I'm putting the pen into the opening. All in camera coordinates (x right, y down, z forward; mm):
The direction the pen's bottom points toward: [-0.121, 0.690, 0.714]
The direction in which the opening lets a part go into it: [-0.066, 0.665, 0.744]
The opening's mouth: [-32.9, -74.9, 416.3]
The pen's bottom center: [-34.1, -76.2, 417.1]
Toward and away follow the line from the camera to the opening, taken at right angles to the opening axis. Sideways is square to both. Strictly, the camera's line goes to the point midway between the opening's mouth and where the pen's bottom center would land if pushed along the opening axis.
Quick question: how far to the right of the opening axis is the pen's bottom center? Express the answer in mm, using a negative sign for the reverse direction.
-1.2
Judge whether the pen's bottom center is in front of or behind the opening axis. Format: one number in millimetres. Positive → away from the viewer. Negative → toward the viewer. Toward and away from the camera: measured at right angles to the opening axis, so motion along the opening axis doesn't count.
1.6
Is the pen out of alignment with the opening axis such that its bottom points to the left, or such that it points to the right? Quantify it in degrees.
Left, 3 degrees
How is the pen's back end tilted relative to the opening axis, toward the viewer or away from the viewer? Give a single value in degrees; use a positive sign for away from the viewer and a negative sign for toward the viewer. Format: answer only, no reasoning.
2
